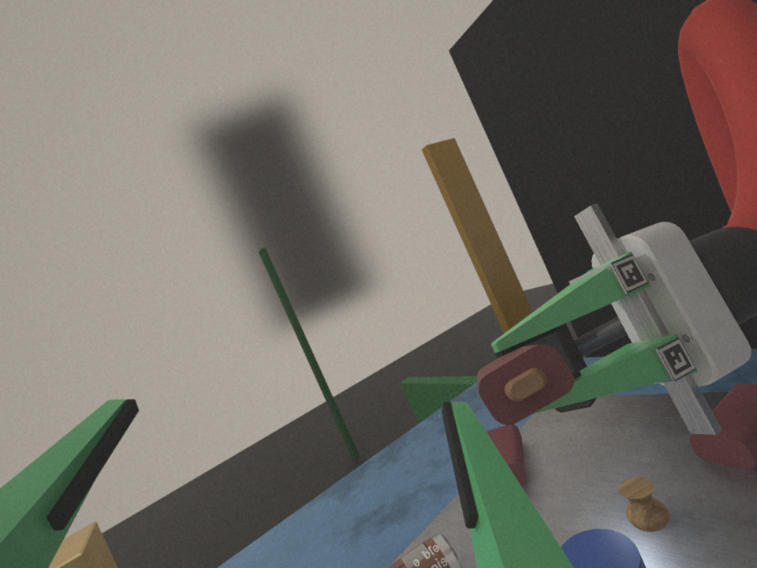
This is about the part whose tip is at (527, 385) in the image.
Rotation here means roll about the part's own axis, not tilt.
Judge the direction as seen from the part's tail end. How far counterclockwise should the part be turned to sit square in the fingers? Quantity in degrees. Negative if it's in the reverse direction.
+9
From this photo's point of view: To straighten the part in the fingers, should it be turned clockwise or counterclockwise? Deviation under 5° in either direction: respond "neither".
clockwise
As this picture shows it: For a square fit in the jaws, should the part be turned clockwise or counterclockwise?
clockwise
